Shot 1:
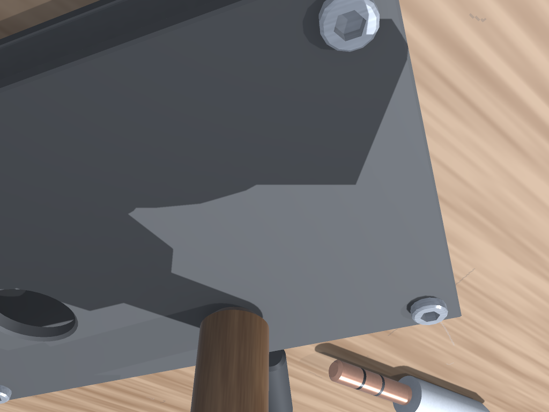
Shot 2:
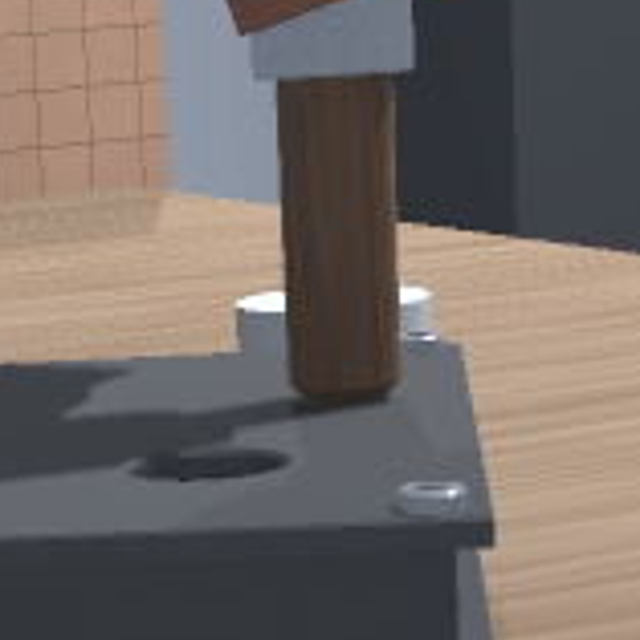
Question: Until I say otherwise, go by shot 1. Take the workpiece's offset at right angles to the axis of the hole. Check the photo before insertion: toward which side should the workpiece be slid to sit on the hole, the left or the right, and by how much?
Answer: The left, 37 mm

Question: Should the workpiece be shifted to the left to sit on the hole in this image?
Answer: Yes
